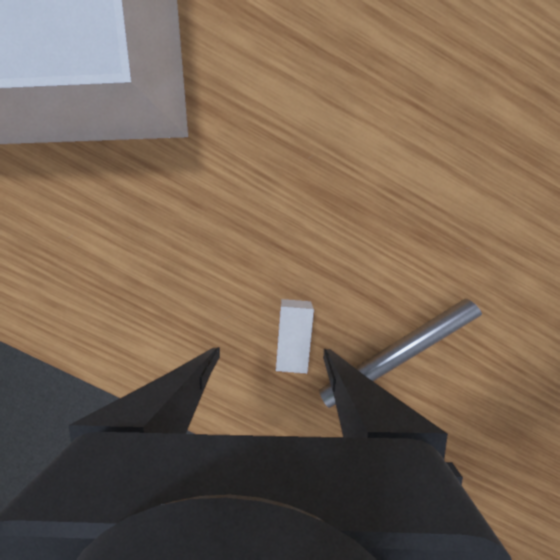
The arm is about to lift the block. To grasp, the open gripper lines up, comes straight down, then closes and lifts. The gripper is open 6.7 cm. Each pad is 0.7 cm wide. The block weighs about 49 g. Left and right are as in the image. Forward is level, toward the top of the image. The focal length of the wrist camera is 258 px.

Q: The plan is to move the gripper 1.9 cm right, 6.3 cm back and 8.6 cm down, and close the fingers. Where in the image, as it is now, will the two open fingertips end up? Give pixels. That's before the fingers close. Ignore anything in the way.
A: [262, 371] and [328, 372]

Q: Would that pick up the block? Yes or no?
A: No

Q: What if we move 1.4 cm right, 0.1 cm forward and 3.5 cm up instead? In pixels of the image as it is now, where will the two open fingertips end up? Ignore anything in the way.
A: [230, 382] and [361, 384]

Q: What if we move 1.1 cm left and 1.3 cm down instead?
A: [208, 343] and [304, 344]
